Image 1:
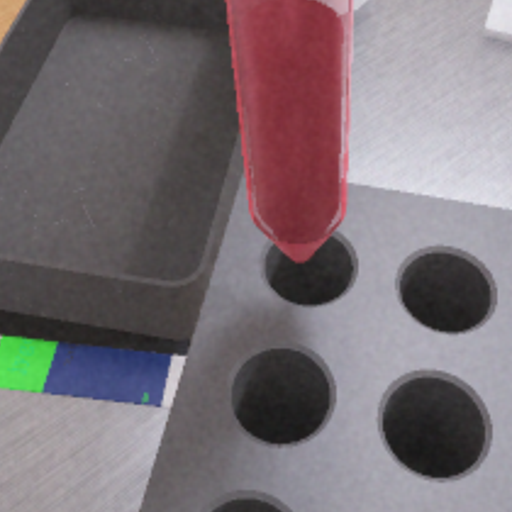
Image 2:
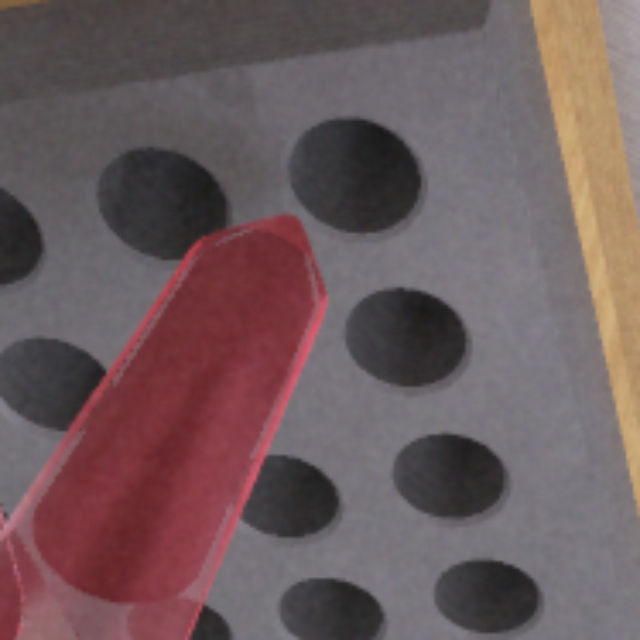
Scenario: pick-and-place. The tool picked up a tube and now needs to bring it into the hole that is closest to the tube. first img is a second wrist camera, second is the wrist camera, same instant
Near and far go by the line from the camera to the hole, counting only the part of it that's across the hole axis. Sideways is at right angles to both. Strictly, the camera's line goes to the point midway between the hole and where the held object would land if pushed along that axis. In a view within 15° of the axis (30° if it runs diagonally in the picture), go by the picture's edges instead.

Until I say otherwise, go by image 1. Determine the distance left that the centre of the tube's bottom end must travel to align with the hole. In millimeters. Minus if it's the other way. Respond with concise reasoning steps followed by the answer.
Tip at [299, 252], hole at [308, 263]
Gap along the axis ≈ 14.4 mm
Pushed straight in, it lands at [298, 287]
Its miss has a component of 9.2 px left
Scale that way ≈ 4.32 px/mm
Offset = 9.2 / 4.32 = 2.1 mm
So: -2.1
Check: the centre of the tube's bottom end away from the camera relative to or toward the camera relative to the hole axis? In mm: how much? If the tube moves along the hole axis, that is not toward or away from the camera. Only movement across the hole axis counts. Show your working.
Image 1: tip at [299, 252], hole at [308, 263]
Image 2: tip at [287, 228], hole at [353, 181]
Let g be the gap along the axis, d the offset away from image 1's camera, and s the offset to the right in image 1
s ≈ -2.1 mm
In image 1 it looks 2.2 mm out along the axis: 0.53 g + 0.85 d + 0.01 s = 2.2
In image 2 it looks 10.0 mm out along the axis: 0.52 g - 0.59 d + 0.62 s = 10.0
Solving: g = 14.5 mm, d = -6.4 mm
So: toward, 6.4 mm
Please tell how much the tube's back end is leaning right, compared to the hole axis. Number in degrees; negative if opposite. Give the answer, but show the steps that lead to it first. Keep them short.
Tip at [299, 252]
50 mm back along its center line: [293, 89]
If it were straight, that would be at [305, 91]
The difference has a component of 12.2 px left
At about 5.83 px/mm, that's 12.2 / 5.83 = 2.1 mm
Its back end leans asin(2.1 / 50) = 2° that way, so its tip points right
So: -2
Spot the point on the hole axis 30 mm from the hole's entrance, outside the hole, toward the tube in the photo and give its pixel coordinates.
[312, 185]
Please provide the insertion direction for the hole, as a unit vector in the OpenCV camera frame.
[0.00, 0.67, 0.74]
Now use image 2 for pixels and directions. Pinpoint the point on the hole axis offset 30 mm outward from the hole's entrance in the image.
[308, 288]
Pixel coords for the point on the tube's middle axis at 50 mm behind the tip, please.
[167, 451]
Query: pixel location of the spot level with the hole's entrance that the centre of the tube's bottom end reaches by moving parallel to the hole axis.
[310, 180]
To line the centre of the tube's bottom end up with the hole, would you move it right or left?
right
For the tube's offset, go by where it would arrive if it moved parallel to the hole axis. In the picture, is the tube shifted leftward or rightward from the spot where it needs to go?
It's shifted leftward.
